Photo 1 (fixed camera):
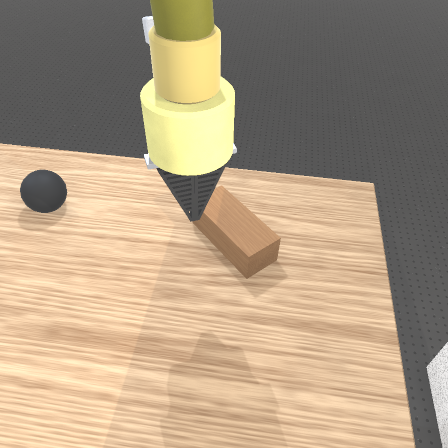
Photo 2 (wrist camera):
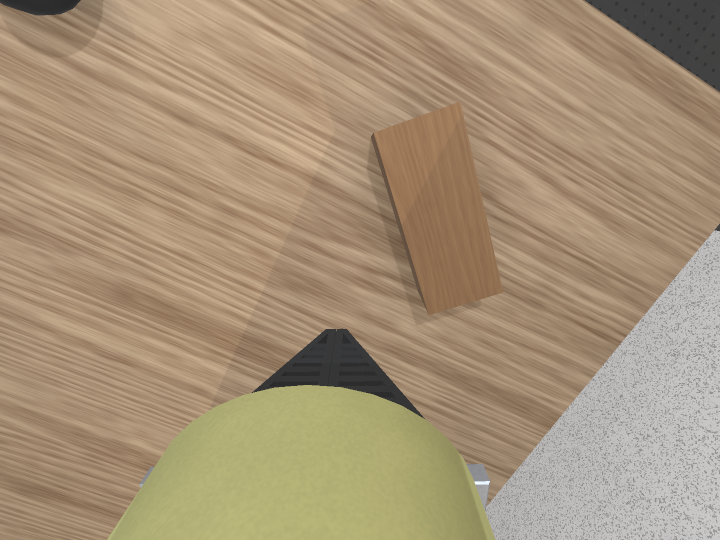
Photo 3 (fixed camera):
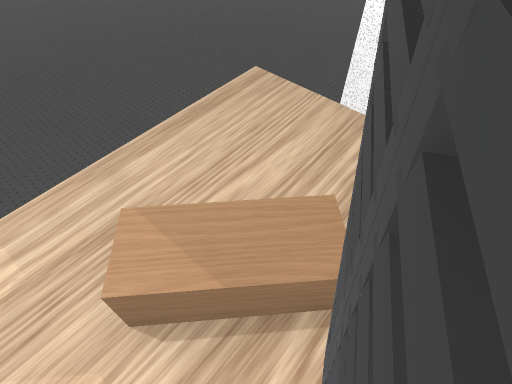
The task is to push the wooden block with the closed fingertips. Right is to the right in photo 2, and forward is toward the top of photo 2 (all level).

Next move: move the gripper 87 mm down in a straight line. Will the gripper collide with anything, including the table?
No.
